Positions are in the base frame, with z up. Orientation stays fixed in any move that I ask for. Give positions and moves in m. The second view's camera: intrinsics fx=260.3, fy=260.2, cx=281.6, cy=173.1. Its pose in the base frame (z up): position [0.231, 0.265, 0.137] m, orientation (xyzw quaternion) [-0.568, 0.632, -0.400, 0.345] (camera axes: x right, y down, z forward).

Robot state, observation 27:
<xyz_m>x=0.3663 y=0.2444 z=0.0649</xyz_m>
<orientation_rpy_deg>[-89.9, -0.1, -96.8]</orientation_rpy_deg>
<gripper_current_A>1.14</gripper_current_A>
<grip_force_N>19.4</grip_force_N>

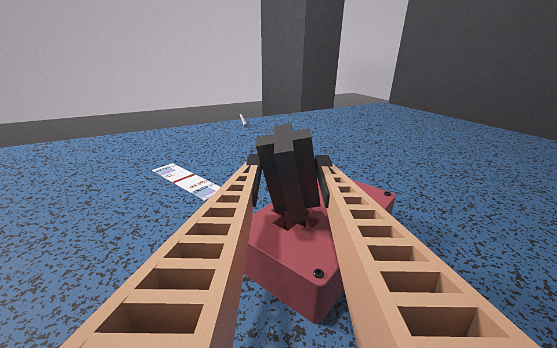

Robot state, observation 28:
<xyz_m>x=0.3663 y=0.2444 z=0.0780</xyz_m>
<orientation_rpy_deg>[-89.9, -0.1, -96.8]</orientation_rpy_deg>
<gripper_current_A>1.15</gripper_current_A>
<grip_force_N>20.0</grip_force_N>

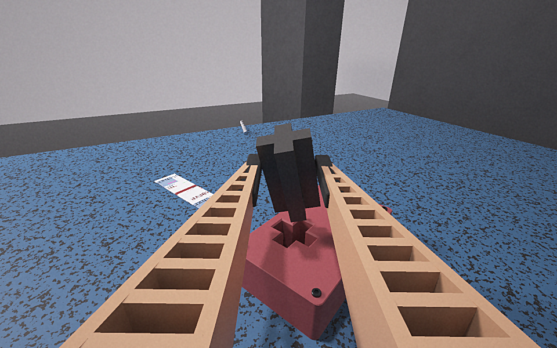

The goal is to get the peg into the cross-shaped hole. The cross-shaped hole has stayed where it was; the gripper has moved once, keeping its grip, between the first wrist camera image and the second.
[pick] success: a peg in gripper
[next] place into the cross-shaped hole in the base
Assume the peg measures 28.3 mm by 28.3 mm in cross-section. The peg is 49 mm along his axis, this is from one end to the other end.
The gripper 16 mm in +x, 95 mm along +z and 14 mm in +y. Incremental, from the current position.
x=0.0160 y=0.0140 z=0.0950
